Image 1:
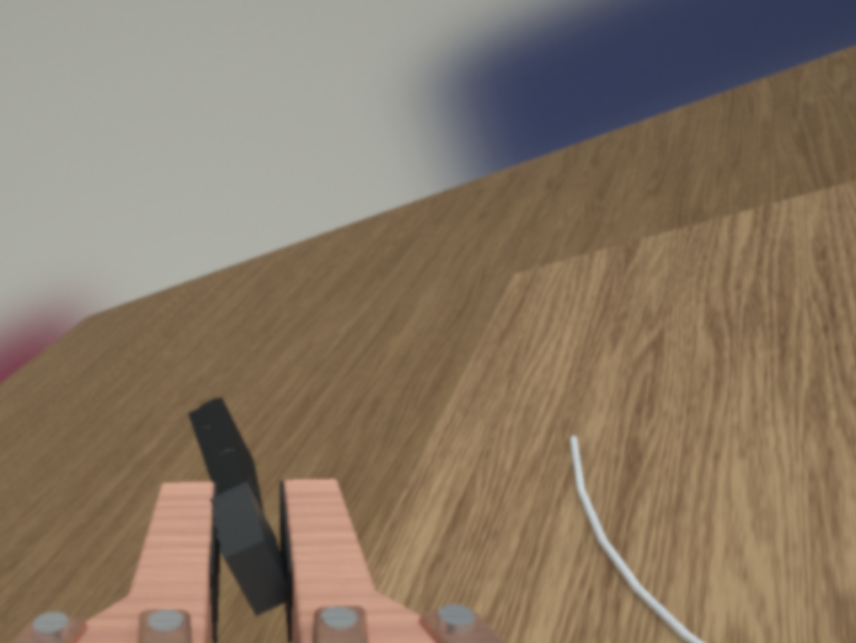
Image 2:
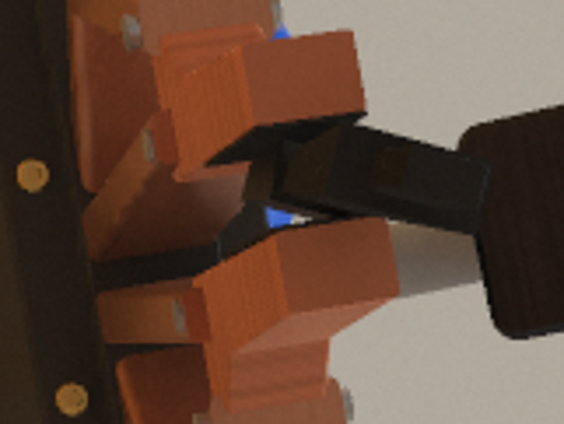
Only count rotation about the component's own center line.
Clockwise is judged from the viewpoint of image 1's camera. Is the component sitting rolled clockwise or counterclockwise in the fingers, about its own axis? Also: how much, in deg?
Counterclockwise, 23.5°

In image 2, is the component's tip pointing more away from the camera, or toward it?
Toward

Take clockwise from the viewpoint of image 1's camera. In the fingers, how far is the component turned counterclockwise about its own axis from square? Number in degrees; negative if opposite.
23.5

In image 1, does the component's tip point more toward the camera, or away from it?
Away

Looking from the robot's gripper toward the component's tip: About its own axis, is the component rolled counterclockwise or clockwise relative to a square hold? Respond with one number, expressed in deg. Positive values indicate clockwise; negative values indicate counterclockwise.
-23.5

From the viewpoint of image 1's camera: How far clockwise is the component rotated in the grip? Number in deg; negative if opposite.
-23.5
